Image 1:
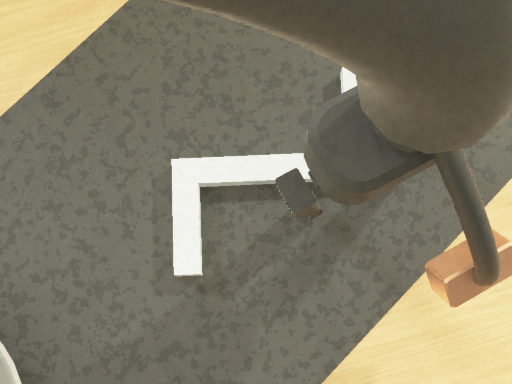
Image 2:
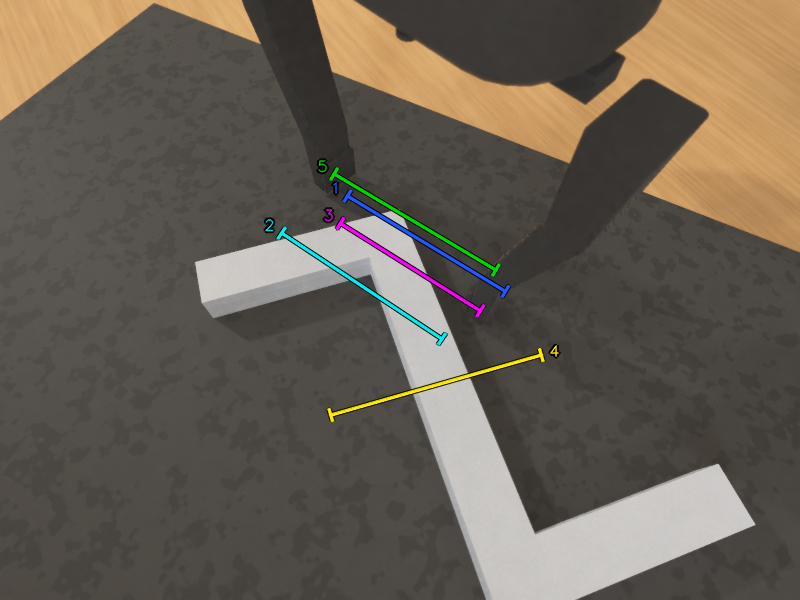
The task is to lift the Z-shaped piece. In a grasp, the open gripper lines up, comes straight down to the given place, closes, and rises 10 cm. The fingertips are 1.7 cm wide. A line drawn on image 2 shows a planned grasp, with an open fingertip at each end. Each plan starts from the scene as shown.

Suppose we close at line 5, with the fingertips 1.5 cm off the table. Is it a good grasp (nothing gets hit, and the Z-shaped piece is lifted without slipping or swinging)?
No.

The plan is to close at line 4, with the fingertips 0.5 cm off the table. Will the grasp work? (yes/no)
yes
